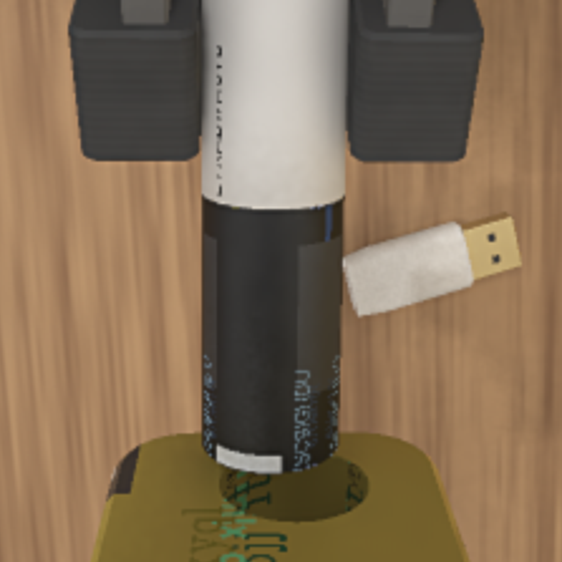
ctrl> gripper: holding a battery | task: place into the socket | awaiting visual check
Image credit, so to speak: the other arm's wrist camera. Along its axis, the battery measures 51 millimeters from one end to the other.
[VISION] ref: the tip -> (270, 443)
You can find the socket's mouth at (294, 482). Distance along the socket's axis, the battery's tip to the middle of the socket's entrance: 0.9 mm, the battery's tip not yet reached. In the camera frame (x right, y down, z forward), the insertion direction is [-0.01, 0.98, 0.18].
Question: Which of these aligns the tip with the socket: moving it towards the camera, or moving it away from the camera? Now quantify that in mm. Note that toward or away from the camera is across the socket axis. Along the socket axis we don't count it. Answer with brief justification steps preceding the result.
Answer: Tip at (270, 443), socket at (294, 482)
Gap along the axis ≈ 0.9 mm
Pushed straight in, it lands at (270, 451)
Its miss has a component of 31.1 px away from the camera
Scale that way ≈ 4.68 px/mm
Offset = 31.1 / 4.68 = 6.6 mm
So: 6.6 mm towards
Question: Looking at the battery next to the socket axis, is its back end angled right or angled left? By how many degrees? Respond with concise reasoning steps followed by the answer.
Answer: Tip at (270, 443)
30 mm back along its center line: (273, 161)
If it were straight, that would be at (273, 161)
The difference has a component of 0.5 px right
At about 10.08 px/mm, that's 0.5 / 10.08 = 0.0 mm
Its back end leans asin(0.0 / 30) = 0° that way
So: 0 degrees
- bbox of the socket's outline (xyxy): [219, 448, 369, 522]
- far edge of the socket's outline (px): (293, 448)
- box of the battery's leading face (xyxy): [201, 414, 338, 476]
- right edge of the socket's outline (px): (369, 483)
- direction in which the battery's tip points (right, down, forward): [-0.02, 0.98, 0.18]
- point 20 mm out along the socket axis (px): (297, 288)
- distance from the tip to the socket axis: 7.1 mm
